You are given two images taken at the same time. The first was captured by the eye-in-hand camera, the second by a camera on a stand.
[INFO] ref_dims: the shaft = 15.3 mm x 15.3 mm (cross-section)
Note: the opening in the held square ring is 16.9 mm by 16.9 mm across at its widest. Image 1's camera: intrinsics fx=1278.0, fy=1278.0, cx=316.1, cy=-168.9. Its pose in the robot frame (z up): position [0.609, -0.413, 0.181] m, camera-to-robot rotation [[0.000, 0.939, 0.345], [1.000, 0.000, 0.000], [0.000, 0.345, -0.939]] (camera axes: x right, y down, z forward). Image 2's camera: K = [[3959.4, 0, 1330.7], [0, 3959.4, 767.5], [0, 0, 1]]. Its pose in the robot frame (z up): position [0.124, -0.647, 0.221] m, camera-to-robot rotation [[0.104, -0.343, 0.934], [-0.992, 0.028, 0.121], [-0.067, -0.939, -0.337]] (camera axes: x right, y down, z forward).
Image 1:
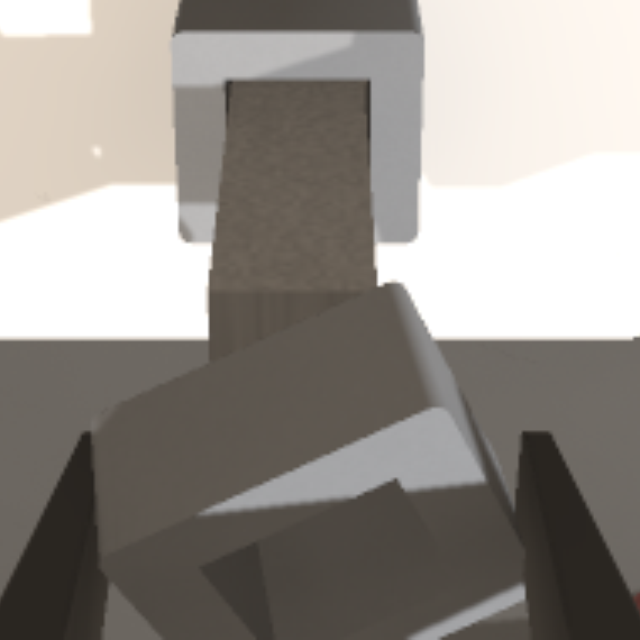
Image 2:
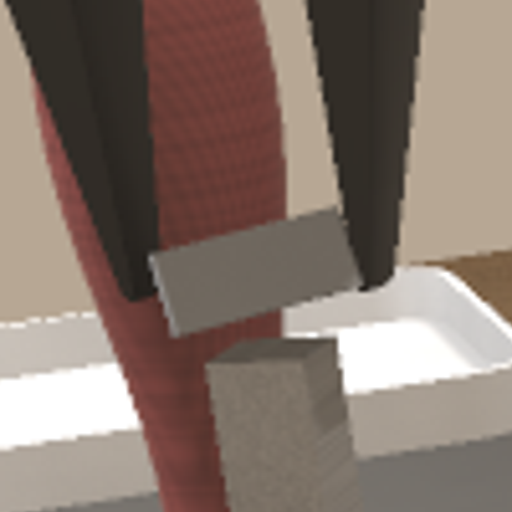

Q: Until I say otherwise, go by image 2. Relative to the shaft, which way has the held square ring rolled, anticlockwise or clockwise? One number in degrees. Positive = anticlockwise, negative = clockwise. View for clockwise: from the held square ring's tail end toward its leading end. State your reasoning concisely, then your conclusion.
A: Across its leading end, its midline runs from [176, 337] to [362, 287]
Matched to the shaft, that would run from [184, 335] to [356, 288]
So it's rolled about 22° anticlockwise
=> 22
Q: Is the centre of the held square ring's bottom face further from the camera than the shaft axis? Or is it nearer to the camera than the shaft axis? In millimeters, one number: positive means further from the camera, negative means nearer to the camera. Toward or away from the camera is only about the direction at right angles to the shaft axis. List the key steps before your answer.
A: Image 2: leading end at [270, 312], shaft at [271, 349]
Image 1: leading end at [304, 439], shaft at [293, 359]
Let g be the gap along the axis, d the offset away from image 2's camera, and s the offset to the right in image 2
s ≈ 0.7 mm
In image 2 it looks 5.7 mm out along the axis: 0.98 g + 0.21 d = 5.7
In image 1 it looks 6.6 mm out along the axis: 0.68 g + 0.67 d + 0.29 s = 6.6
Solving: g = 4.8 mm, d = 4.7 mm
=> 4.7
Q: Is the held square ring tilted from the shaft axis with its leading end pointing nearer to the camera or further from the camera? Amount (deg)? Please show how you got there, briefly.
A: If it were straight, the held square ring would be seen about 78° from end-on
It's seen about 90° from end-on
Its tail end leans 90 - 78 = 12° further from the camera, so its leading end points nearer to the camera
=> nearer, 12°
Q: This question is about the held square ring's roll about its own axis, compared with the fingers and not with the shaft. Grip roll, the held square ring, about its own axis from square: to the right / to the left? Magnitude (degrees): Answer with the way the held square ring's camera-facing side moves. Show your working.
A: Across its leading end, its midline runs from [176, 337] to [362, 287]
Square in the fingers, that would run from [184, 335] to [356, 288]
So it's rolled about 22° to the right
=> right, 22°
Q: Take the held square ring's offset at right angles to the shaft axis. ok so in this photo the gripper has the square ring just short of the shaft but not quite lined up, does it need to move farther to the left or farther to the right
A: farther to the left
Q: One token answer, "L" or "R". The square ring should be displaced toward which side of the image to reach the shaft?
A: L
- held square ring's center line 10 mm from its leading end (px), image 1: [328, 545]
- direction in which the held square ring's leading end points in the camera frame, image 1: [-0.21, -0.46, 0.86]
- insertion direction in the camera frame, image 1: [0.00, -0.34, 0.94]
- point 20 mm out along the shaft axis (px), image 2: [250, 221]
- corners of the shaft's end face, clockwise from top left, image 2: [205, 364], [241, 339], [336, 335], [302, 360]
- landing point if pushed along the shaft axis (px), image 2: [275, 343]
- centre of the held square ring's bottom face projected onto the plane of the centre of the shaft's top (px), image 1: [305, 398]
